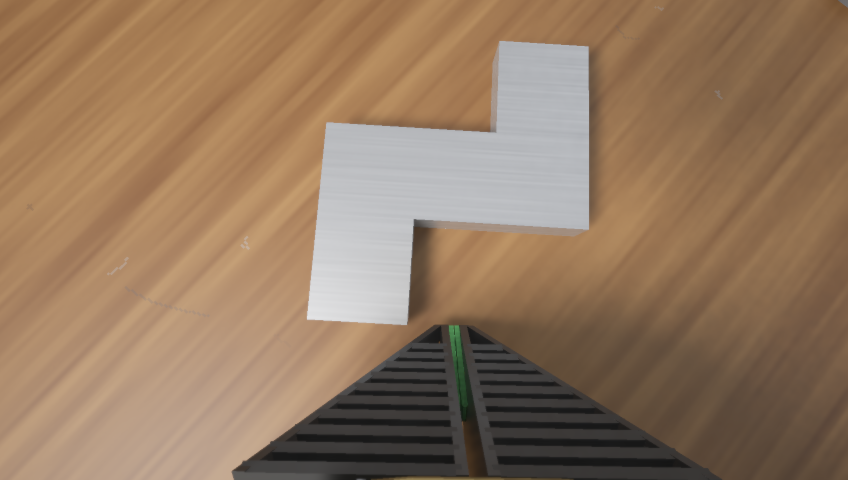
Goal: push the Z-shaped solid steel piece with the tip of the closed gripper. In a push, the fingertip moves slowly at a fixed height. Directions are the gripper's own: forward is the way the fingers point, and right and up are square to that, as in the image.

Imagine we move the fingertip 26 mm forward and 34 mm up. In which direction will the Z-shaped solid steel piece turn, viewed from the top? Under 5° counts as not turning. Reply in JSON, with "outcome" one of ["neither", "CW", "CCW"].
{"outcome": "neither"}

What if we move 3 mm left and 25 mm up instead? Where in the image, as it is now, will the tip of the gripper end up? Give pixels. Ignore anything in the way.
(447, 251)
